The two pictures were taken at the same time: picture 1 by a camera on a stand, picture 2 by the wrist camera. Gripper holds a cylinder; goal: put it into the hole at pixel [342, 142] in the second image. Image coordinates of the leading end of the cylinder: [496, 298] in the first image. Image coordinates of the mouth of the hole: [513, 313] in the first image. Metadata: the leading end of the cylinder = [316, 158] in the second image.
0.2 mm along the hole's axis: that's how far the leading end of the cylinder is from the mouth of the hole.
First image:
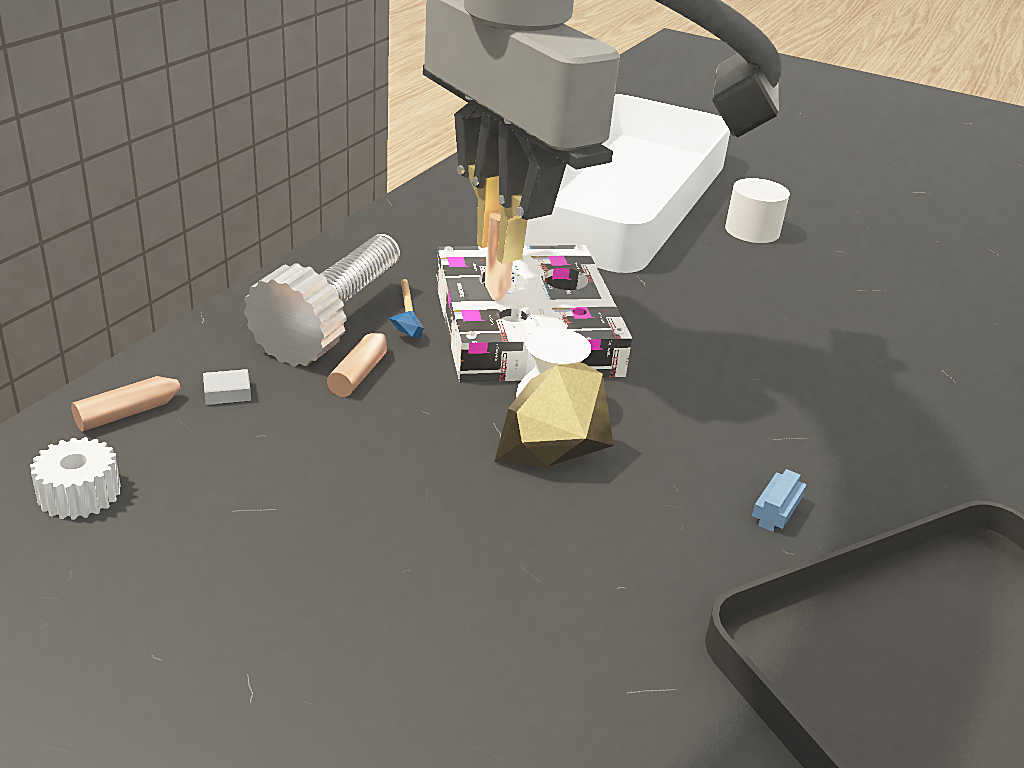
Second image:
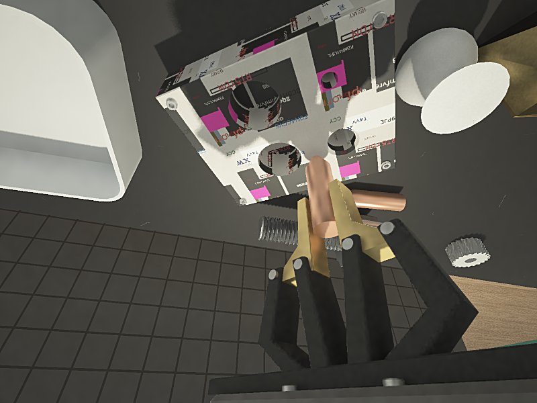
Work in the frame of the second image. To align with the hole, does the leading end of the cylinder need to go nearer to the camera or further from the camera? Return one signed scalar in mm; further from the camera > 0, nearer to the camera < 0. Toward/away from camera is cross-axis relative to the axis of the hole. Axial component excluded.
-7
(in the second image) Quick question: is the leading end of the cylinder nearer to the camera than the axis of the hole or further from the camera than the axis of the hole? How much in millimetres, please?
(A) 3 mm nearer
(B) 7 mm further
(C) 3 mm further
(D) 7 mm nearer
B
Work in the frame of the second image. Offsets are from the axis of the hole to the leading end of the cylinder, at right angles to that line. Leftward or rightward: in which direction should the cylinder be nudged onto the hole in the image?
Rightward
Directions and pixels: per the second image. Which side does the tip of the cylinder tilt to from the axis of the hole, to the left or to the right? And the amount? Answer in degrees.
0°
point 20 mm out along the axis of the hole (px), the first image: [516, 279]
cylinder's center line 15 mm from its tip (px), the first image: [498, 273]
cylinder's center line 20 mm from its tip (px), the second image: [320, 184]
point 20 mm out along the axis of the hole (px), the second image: [349, 168]
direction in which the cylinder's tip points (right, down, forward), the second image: [0.00, -0.77, 0.63]
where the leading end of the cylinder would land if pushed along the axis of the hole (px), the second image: [316, 158]
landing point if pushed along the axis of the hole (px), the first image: [496, 298]
